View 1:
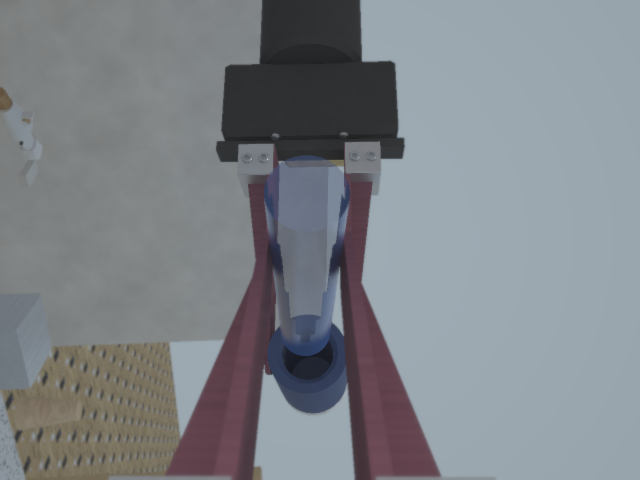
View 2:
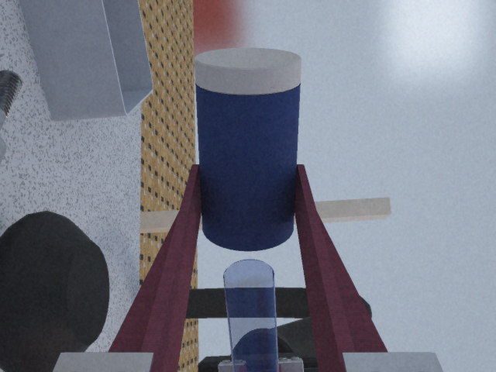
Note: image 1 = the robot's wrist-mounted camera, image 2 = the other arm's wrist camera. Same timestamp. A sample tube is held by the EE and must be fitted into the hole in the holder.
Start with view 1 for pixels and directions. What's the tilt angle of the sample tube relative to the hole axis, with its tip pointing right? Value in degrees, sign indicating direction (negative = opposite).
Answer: -4
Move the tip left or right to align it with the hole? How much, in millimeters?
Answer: Left, 0.2 mm
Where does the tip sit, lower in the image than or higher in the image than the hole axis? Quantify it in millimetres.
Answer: Higher, 3.9 mm
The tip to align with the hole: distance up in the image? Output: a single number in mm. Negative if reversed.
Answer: -3.9
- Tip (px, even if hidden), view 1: (305, 332)
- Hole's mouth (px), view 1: (307, 352)
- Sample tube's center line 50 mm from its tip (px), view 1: (305, 291)
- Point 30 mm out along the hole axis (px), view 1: (302, 333)
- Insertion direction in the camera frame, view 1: [0.04, 0.41, 0.91]
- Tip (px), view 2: (248, 272)
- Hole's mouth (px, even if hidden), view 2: (248, 226)
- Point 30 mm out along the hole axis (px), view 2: (248, 291)
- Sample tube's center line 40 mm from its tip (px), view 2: (254, 351)
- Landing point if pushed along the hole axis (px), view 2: (248, 231)
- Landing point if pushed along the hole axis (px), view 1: (307, 343)
